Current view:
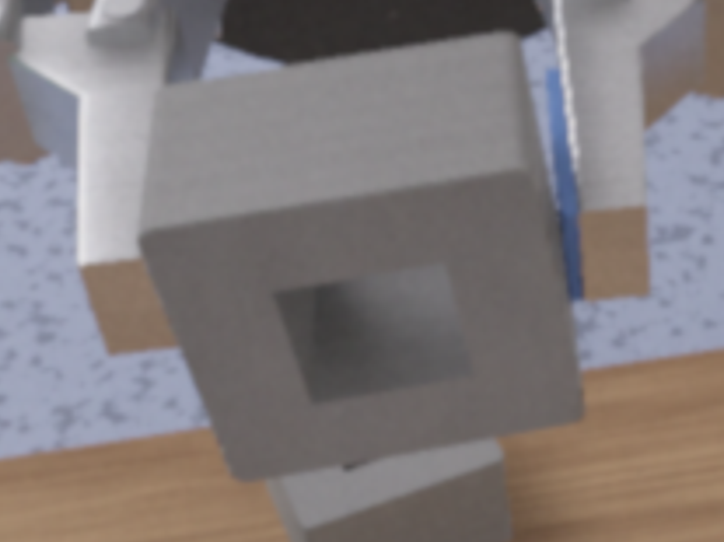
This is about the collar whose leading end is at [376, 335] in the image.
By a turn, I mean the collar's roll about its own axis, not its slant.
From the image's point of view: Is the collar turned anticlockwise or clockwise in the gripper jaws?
anticlockwise
